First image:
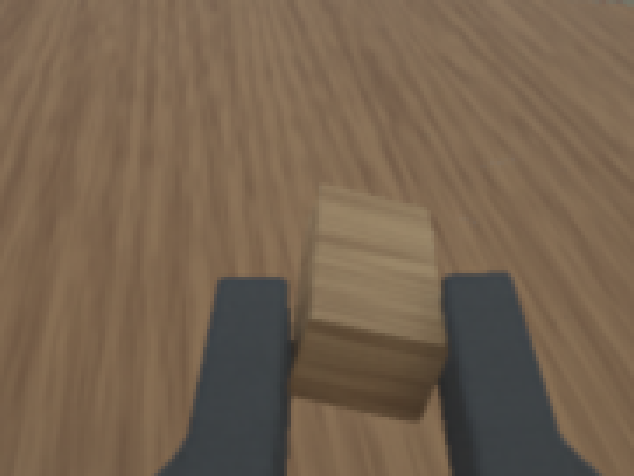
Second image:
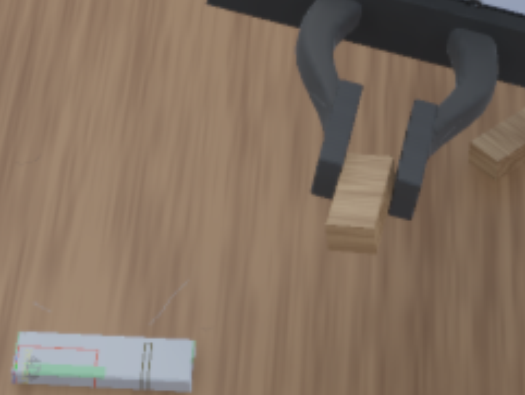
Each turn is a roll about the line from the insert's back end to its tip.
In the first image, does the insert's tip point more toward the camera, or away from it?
Away

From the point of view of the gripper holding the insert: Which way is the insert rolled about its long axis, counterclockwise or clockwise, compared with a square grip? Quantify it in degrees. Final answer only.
15° clockwise

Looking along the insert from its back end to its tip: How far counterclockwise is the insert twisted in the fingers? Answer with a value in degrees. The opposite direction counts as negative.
-15
